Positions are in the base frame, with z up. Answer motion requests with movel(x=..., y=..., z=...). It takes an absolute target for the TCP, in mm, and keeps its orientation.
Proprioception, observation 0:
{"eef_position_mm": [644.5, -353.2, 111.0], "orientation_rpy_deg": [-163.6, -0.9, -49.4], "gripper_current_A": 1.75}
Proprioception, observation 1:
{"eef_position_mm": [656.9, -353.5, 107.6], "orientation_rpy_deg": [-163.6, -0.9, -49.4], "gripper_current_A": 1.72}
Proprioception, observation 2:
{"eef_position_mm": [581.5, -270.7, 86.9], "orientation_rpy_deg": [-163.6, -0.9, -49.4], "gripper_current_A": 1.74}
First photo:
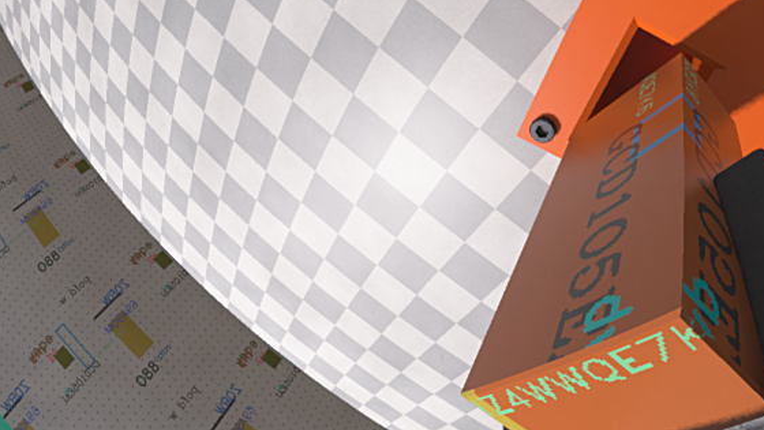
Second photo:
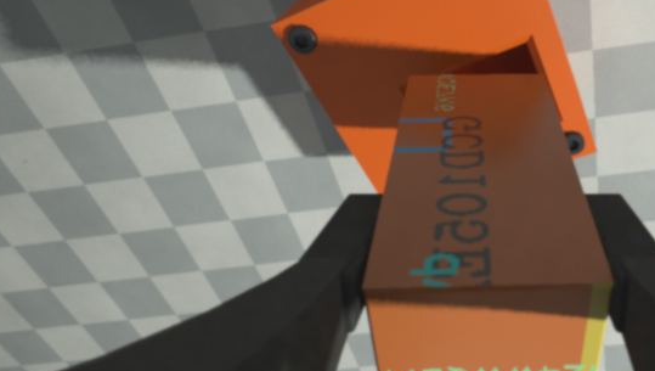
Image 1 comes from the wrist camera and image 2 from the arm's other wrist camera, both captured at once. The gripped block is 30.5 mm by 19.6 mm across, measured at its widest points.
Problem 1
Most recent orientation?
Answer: [-163.6, -0.9, -49.4]
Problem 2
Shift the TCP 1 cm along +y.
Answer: movel(x=581.5, y=-260.7, z=86.9)
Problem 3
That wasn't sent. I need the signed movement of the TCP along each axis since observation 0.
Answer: [-63.0, 82.5, -24.1]
